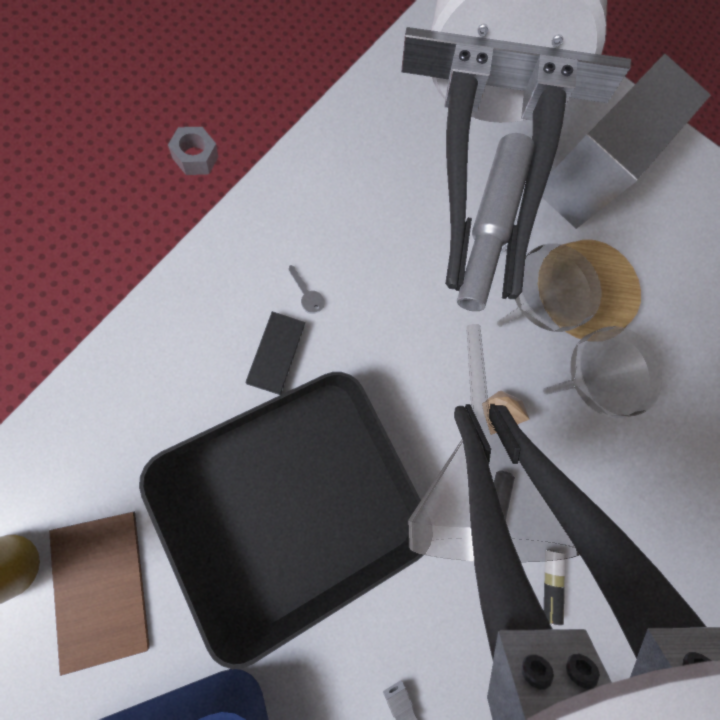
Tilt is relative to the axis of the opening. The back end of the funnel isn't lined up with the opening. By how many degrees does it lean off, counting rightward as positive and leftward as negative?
+19°
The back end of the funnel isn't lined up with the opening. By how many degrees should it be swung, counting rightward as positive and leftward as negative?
-19°
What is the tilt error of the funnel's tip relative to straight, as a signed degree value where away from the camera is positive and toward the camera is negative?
-4°
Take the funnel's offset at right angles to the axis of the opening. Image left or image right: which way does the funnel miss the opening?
Image right
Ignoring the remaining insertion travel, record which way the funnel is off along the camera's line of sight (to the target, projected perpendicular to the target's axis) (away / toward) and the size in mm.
Away, 12.8 mm
